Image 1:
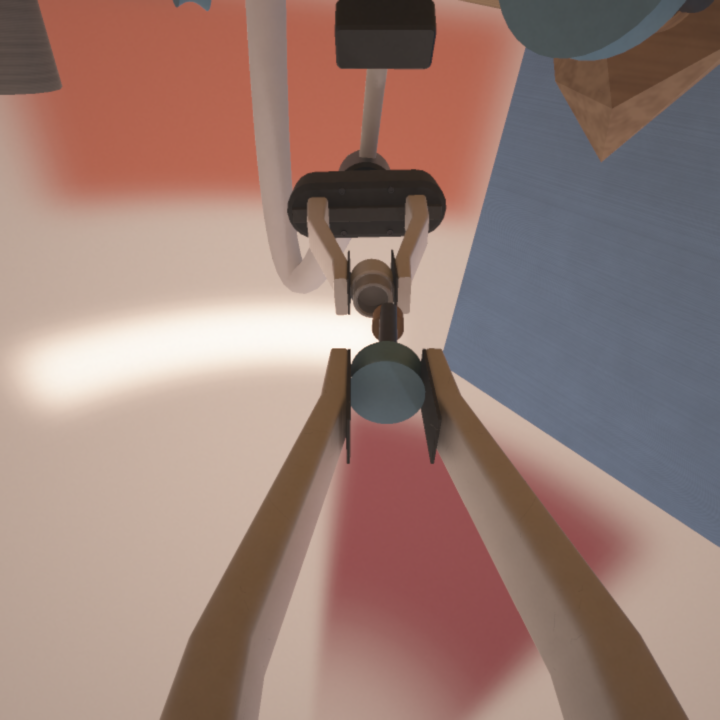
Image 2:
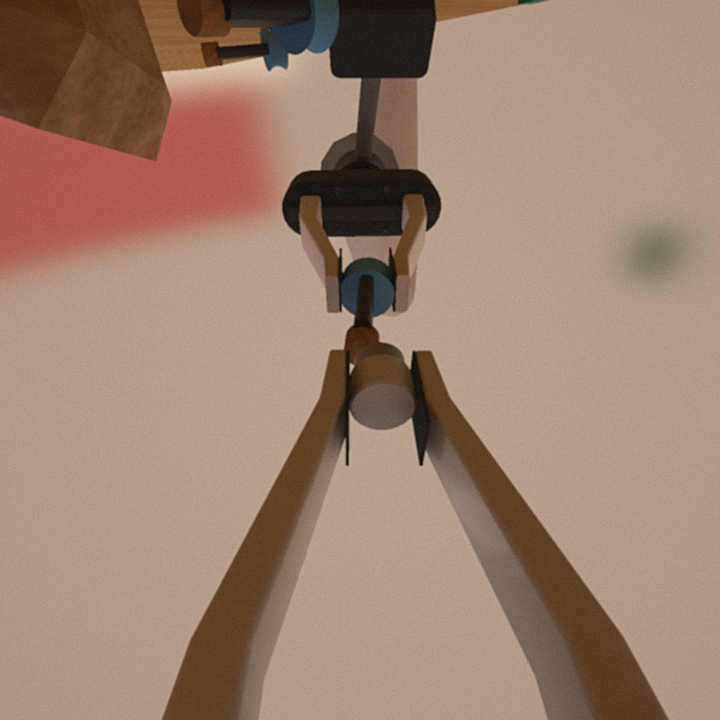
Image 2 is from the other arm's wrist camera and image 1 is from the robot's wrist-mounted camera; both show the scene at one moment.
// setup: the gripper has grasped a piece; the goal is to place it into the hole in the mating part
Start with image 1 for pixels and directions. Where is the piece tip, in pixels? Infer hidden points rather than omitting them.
[388, 316]

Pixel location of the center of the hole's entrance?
[373, 301]

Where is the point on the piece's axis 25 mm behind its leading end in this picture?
[387, 345]

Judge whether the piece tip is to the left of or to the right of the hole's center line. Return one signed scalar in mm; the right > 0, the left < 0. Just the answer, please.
6

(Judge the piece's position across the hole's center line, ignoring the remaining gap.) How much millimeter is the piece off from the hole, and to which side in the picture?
6 mm to the right

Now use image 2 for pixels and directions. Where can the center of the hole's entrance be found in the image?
[379, 362]

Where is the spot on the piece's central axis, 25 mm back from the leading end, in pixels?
[364, 317]

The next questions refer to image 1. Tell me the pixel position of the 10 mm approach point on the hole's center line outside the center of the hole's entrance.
[373, 311]

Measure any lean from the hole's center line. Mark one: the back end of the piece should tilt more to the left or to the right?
right

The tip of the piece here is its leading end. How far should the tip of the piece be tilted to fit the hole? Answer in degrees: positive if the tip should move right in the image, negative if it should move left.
-4°

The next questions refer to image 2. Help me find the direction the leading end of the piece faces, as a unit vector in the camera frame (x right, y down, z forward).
[-0.06, 0.64, -0.77]

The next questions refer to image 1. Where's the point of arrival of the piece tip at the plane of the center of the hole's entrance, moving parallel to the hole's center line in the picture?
[386, 306]

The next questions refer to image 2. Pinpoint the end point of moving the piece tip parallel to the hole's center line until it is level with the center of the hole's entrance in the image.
[361, 368]

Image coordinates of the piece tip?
[361, 353]

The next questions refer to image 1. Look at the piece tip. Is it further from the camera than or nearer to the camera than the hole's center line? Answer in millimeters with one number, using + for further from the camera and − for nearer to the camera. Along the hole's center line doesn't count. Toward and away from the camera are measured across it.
4

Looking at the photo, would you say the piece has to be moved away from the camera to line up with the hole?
No

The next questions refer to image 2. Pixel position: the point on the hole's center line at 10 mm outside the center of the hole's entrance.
[377, 346]

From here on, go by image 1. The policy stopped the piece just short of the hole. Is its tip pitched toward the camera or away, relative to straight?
Its tip is pitched away from the camera.

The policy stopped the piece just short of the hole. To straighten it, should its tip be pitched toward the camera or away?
Its tip should be pitched toward the camera.

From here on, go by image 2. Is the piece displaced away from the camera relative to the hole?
Yes

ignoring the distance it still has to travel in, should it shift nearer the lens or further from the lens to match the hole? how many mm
nearer the lens, 2 mm
